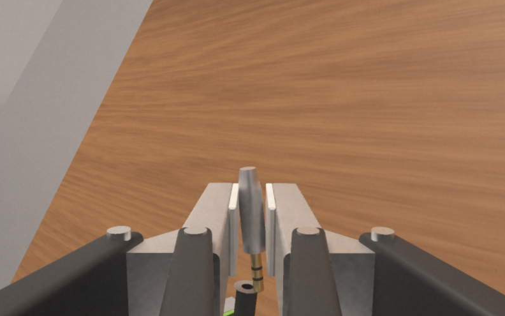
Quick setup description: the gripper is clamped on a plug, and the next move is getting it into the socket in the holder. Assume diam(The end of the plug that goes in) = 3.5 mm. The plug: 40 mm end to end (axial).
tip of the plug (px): (258, 290)
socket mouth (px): (247, 286)
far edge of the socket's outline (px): (247, 283)
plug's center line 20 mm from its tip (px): (253, 231)
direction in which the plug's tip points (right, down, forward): [0.08, 0.98, 0.16]

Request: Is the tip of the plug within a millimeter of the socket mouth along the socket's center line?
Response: yes
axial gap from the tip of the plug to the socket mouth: 0.3 mm
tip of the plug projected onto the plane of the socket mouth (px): (258, 291)
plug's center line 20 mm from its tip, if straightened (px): (266, 231)

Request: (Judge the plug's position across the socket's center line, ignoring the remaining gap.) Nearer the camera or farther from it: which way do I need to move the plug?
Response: Farther from it.

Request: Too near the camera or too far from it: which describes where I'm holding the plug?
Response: Too near the camera.

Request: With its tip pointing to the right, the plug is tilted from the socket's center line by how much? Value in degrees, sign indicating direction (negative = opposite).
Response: 11
